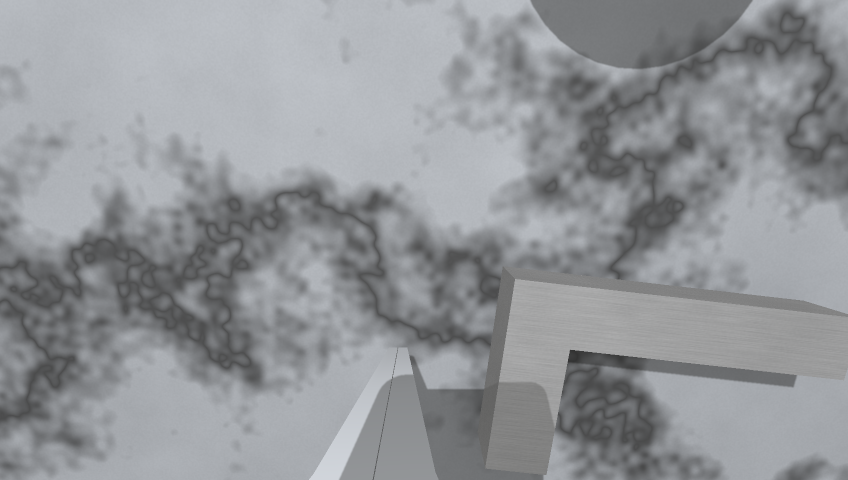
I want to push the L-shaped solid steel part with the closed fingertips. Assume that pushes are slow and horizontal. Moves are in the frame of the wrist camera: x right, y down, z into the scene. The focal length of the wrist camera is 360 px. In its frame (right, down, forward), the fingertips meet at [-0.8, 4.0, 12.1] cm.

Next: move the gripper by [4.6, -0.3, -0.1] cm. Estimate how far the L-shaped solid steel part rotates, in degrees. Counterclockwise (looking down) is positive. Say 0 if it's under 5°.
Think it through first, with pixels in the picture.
The push goes from [398, 358] to [537, 350].
In the picture, it goes mostly right.
The center of mass is at [620, 342]. Projected to the push's height, it's at [626, 346].
The push's line passes through the center of mass.
Pushing right, through the center of mass, slides it with almost no turn.
Answer: 0
